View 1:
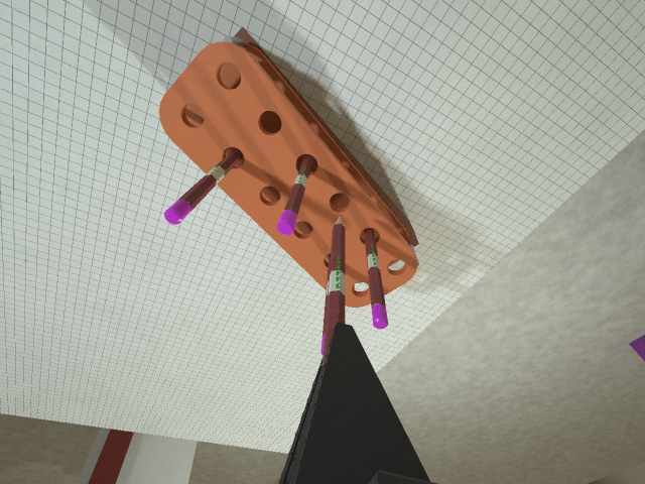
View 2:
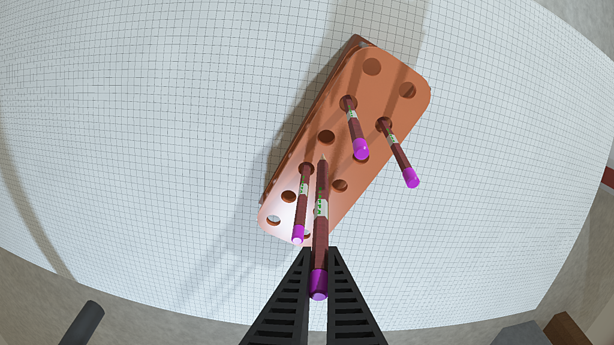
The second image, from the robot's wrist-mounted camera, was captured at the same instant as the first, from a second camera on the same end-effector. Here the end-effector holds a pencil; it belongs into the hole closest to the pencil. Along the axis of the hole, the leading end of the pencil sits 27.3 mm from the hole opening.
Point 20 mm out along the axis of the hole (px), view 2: [326, 148]
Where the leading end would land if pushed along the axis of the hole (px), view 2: [323, 138]
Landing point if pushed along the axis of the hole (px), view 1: [340, 199]
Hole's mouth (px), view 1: [339, 202]
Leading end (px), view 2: [322, 154]
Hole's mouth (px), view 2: [326, 137]
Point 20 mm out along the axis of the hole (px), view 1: [339, 215]
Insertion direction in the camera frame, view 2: [0.06, -0.50, 0.86]
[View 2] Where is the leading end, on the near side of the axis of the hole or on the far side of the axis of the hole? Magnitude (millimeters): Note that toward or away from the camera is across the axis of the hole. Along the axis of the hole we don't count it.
Far side, 0.8 mm
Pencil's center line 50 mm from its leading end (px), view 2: [321, 194]
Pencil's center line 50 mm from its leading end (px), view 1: [337, 264]
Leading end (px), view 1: [339, 217]
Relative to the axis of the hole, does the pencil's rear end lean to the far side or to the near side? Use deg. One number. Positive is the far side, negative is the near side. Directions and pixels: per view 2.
0
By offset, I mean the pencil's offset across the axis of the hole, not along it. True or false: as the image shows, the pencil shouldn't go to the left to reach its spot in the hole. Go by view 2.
True
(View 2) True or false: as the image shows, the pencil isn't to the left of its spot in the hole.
False
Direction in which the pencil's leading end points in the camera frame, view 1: [0.06, -0.50, 0.86]
